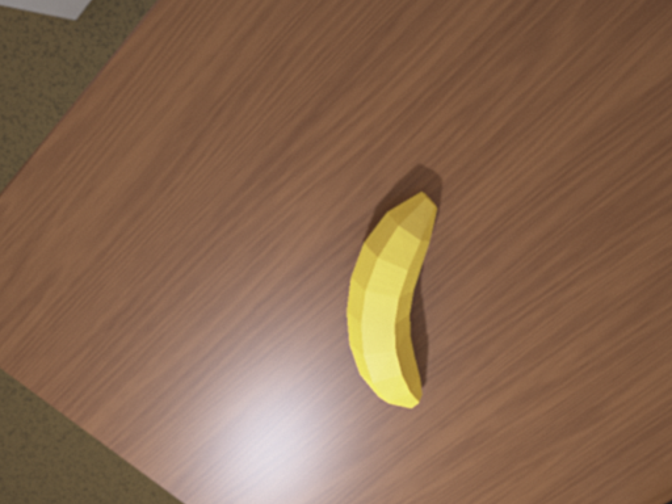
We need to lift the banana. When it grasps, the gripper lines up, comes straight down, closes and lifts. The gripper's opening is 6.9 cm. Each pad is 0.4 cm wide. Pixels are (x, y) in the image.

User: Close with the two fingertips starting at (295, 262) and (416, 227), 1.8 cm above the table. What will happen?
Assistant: A finger hits the banana on the way in.
